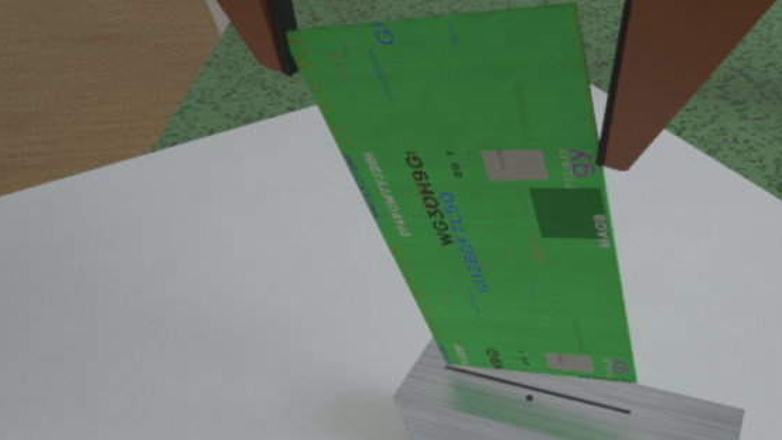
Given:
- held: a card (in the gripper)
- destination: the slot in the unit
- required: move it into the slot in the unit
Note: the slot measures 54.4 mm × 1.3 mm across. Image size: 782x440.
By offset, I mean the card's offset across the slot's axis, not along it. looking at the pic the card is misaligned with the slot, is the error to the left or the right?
to the right
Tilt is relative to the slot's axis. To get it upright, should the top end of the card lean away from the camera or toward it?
toward
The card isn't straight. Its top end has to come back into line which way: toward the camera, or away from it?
toward
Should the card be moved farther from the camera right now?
Yes
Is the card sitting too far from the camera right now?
No
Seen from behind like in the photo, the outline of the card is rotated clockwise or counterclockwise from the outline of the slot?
counterclockwise
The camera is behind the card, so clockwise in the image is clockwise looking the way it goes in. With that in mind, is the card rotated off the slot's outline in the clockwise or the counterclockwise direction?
It's rotated off in the counterclockwise direction.
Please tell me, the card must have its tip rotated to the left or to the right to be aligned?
To the left.
